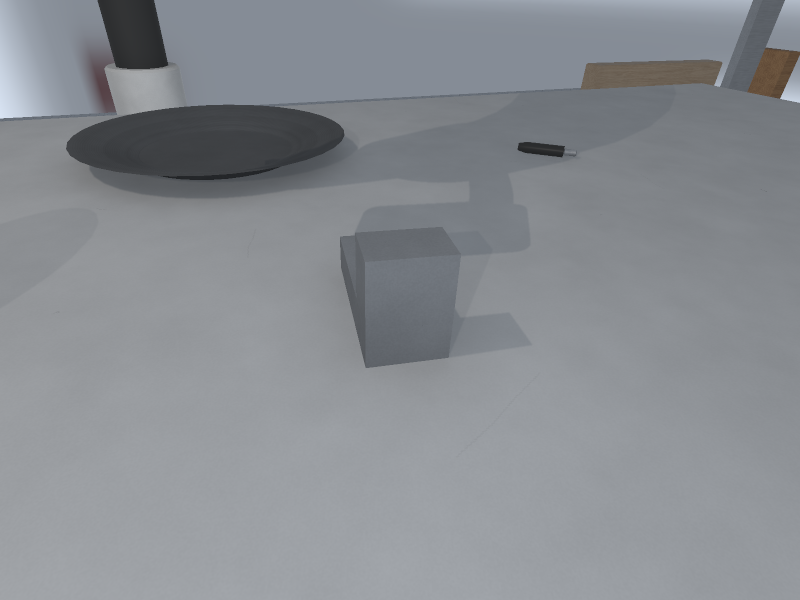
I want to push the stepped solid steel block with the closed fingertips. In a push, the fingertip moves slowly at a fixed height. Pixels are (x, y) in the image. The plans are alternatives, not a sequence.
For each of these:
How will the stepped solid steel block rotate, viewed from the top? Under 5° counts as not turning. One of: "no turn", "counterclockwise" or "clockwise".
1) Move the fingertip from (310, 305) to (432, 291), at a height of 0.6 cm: clockwise
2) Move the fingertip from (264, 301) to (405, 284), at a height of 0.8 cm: clockwise
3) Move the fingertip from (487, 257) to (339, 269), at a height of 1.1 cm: counterclockwise
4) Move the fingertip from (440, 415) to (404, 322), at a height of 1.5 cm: no turn
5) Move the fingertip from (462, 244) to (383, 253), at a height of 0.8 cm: counterclockwise
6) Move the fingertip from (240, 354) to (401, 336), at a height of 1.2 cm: counterclockwise
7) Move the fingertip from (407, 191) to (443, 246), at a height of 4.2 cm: clockwise
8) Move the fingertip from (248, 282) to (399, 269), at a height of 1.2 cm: clockwise
